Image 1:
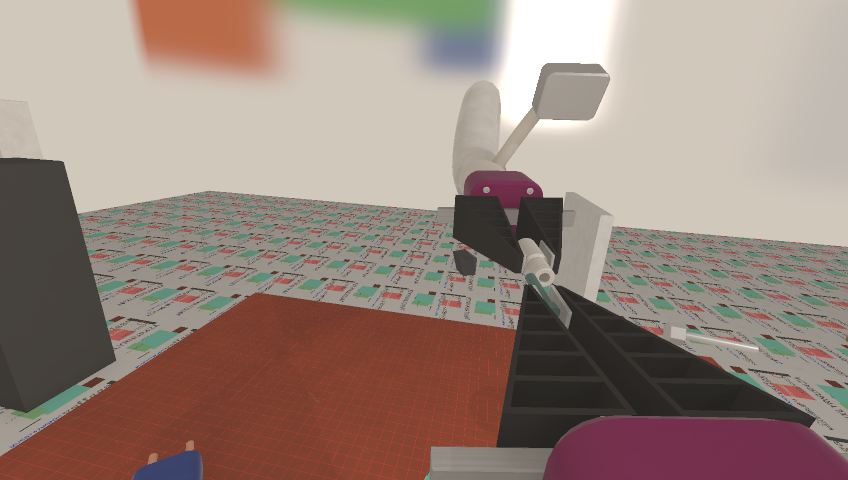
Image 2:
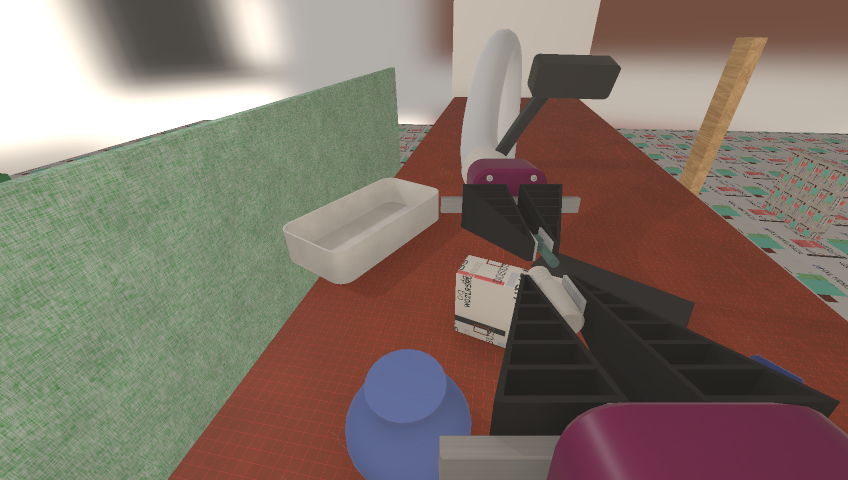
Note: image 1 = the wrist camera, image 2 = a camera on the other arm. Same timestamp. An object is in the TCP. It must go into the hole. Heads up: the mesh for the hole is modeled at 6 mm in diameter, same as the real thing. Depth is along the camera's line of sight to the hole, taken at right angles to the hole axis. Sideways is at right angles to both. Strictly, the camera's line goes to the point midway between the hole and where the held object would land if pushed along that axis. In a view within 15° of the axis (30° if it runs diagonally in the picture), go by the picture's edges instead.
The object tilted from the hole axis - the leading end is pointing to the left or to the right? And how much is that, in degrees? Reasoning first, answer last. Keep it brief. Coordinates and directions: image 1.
Leading end at [530, 277]
10 mm back along its center line: [536, 287]
If it were straight, that would be at [536, 287]
The difference has a component of 0.1 px to the right
At about 2.08 px/mm, that's 0.1 / 2.08 = 0.0 mm
Its tail end leans asin(0.0 / 10) = 0° that way
Final answer: 0°

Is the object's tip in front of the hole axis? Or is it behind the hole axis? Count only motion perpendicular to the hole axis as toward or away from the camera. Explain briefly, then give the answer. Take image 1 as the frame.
Image 1: leading end at [530, 277], hole at [544, 278]
Image 2: leading end at [554, 263], hole at [537, 275]
Let g be the gap along the axis, d the offset away from image 1's camera, and s the offset to the right in image 1
s ≈ -6.1 mm
In image 1 it looks -3.9 mm out along the axis: 0.58 g + 0.81 d + 0.02 s = -3.9
In image 2 it looks 1.4 mm out along the axis: 0.59 g - 0.29 d + 0.76 s = 1.4
Solving: g = 5.9 mm, d = -8.9 mm
Final answer: In front

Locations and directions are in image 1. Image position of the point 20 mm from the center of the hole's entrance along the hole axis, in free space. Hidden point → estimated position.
[558, 299]

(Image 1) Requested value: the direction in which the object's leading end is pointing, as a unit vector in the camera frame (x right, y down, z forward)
[-0.02, -0.42, 0.91]

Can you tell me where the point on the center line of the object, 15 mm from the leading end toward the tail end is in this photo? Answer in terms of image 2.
[544, 250]

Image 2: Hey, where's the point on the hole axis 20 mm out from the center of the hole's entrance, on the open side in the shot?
[526, 256]

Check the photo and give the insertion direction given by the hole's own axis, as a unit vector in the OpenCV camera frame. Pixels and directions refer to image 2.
[0.00, 0.42, -0.91]

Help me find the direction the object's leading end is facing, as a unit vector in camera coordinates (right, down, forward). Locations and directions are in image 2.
[0.02, 0.41, -0.91]

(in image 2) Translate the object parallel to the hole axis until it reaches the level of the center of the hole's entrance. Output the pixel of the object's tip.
[558, 268]

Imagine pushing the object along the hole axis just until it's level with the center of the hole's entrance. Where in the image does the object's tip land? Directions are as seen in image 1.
[527, 271]

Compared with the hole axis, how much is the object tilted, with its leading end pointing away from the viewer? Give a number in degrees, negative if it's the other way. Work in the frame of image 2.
0

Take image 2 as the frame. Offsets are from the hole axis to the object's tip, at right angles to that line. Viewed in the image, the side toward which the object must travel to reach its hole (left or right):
Left

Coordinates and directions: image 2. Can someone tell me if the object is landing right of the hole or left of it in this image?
It's landing right of it.

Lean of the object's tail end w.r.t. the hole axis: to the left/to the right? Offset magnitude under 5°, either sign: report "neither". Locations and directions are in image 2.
neither
